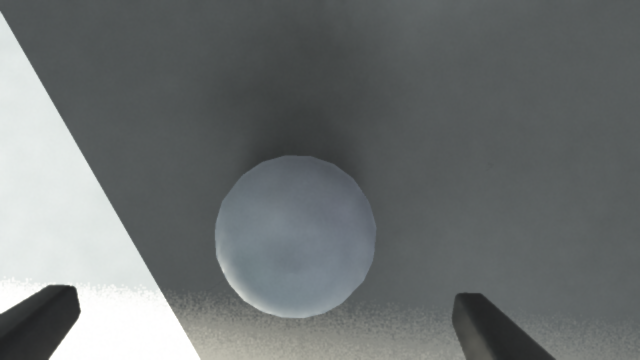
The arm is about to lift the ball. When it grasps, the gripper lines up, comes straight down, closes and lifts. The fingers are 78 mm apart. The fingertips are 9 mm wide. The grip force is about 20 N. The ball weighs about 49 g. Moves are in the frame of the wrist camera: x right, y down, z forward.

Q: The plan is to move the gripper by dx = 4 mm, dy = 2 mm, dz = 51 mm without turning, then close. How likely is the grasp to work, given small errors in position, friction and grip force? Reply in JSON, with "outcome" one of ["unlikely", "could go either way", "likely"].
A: {"outcome": "could go either way"}
